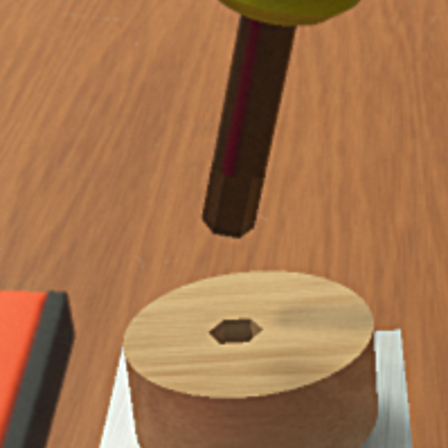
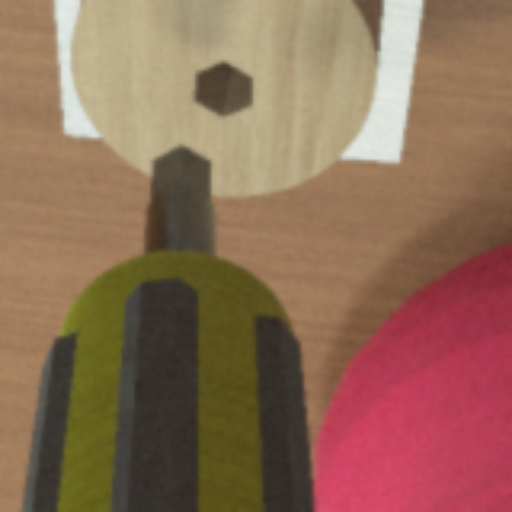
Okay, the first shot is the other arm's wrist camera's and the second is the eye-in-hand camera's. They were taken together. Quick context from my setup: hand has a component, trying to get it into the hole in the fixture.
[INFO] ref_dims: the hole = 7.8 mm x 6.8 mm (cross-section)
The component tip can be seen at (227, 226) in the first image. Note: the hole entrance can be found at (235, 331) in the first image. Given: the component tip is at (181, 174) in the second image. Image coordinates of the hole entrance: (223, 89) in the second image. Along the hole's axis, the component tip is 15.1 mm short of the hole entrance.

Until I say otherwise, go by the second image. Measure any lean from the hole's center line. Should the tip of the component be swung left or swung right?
It should be swung right.
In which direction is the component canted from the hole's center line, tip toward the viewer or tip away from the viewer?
Away
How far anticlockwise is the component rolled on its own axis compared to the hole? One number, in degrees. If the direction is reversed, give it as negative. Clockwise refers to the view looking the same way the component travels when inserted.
0.0
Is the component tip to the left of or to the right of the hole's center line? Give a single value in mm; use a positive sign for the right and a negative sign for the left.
-2.9
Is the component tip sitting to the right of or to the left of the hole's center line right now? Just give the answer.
Left
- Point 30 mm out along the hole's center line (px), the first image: (215, 134)
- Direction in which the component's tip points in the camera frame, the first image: [-0.23, 0.83, 0.51]
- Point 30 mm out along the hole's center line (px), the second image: (190, 271)
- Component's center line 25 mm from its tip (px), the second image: (178, 287)
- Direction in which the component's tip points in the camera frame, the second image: [0.02, -0.65, 0.76]
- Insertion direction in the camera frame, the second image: [0.14, -0.82, 0.56]
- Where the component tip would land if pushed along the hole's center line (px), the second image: (198, 87)
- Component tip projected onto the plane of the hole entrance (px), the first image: (236, 320)
